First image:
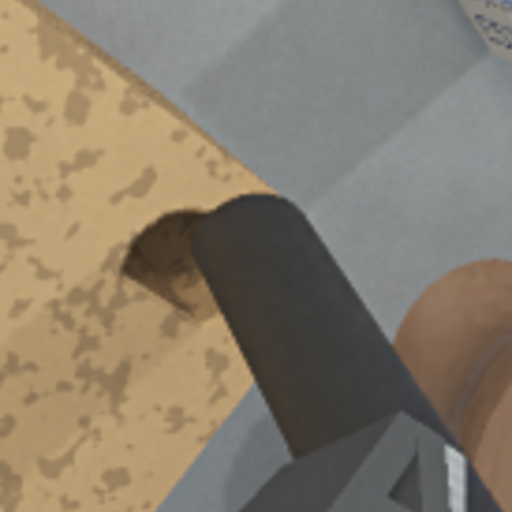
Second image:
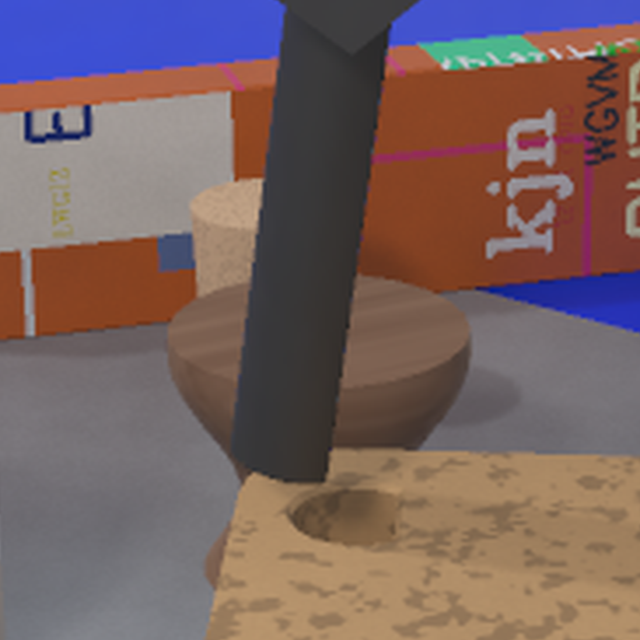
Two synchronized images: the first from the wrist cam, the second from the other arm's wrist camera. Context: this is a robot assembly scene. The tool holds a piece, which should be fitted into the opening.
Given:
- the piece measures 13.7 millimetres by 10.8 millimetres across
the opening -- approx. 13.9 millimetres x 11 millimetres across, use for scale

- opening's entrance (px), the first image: (187, 273)
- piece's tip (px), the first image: (251, 248)
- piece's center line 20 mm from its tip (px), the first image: (306, 343)
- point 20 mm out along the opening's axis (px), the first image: (250, 345)
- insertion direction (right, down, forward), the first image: [-0.48, -0.41, 0.78]
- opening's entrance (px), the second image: (357, 512)
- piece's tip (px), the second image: (293, 455)
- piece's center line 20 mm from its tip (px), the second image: (316, 283)
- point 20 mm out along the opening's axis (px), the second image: (354, 338)
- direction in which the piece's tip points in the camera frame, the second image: [-0.08, 0.94, 0.34]
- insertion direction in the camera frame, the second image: [0.06, 0.95, 0.32]
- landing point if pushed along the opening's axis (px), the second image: (294, 504)
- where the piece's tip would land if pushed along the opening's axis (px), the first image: (233, 230)
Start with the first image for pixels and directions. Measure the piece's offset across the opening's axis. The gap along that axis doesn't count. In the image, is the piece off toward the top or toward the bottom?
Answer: Top
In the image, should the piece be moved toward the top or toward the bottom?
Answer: Bottom
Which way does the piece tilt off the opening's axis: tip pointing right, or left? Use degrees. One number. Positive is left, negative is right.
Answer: -6
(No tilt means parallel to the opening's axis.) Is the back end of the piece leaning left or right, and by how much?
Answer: Left, 6°
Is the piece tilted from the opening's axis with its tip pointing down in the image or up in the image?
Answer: up
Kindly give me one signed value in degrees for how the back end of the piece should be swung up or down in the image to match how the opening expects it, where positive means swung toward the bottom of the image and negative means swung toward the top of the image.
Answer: -6°
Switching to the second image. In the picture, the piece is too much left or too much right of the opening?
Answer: Too much left
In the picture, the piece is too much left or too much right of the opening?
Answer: Too much left
